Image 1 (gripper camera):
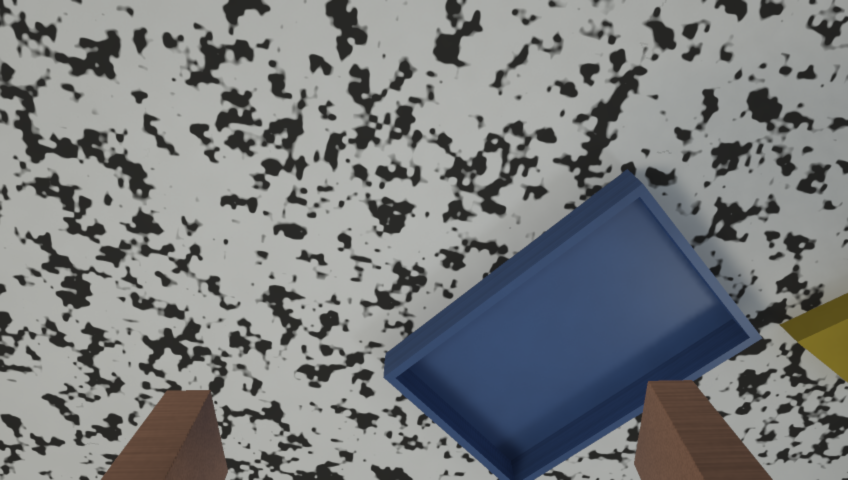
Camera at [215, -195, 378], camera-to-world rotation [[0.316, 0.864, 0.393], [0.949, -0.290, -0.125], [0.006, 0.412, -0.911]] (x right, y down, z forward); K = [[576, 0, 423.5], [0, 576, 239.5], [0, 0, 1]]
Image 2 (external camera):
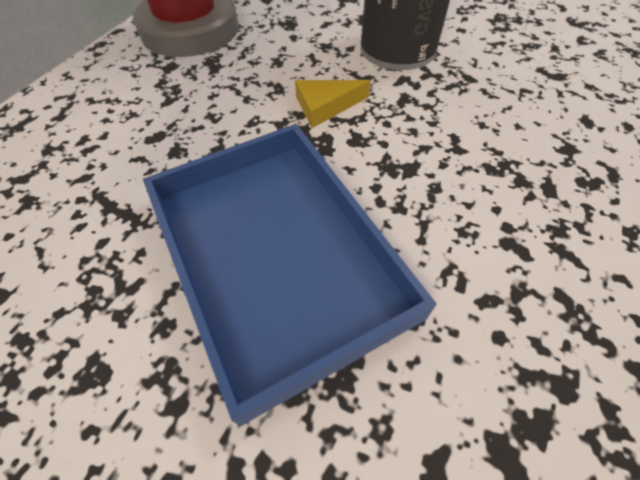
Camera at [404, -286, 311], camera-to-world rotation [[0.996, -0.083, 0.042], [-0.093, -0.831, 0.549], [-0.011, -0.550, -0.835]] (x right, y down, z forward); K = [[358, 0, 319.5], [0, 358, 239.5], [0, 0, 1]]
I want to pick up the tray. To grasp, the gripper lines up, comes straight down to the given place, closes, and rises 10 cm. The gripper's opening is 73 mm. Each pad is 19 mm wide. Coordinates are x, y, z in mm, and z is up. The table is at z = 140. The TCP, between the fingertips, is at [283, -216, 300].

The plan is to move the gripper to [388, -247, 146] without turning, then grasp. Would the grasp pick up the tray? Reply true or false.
true
